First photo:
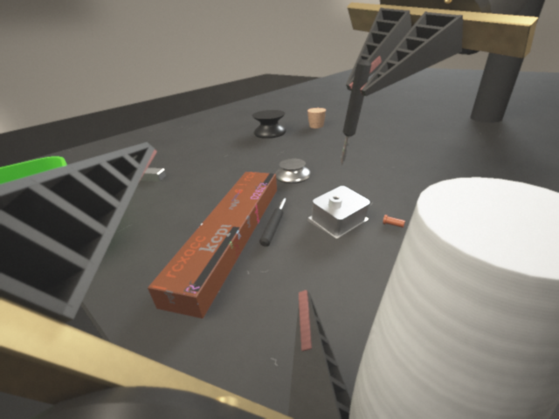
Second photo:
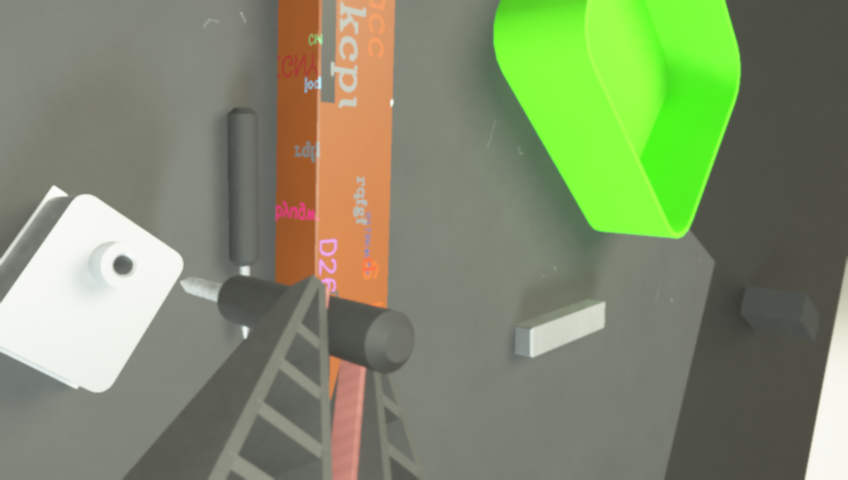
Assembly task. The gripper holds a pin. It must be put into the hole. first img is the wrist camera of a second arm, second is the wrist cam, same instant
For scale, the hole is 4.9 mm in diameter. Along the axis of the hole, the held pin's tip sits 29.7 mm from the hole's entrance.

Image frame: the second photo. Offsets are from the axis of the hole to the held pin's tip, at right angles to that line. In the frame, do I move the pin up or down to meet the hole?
up

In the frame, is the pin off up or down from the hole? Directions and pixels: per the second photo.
down

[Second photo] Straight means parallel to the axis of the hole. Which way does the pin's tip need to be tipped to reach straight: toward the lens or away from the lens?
Toward the lens, by 2°.

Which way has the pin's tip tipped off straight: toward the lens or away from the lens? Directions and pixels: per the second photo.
Away from the lens, by 2°.

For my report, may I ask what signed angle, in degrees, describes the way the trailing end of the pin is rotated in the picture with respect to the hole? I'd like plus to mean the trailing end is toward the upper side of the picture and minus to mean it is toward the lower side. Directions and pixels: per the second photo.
-3°

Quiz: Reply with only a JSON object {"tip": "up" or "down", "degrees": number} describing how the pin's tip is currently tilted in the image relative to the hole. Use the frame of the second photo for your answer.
{"tip": "up", "degrees": 3}

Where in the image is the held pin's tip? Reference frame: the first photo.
(341, 165)

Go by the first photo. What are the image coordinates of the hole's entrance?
(336, 197)

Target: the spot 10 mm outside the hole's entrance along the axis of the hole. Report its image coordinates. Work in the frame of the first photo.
(337, 187)

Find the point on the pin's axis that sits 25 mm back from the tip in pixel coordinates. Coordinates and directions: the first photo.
(348, 133)

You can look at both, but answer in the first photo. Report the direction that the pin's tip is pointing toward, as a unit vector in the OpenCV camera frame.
[-0.07, 0.81, 0.59]

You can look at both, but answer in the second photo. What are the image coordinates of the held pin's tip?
(181, 282)

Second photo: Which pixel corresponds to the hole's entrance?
(124, 265)

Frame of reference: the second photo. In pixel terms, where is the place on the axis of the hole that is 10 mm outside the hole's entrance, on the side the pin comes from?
(142, 267)

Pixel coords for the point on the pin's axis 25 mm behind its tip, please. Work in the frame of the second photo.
(237, 298)

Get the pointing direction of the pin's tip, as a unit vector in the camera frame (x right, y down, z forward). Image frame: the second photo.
[-0.66, -0.08, 0.74]

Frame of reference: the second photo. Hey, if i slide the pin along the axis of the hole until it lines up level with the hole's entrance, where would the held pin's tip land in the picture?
(123, 273)

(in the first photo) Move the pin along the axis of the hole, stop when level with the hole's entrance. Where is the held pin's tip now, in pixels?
(336, 196)

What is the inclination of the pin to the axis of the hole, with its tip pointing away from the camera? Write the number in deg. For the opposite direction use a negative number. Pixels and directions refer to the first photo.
-3

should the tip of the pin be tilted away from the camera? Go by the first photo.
yes
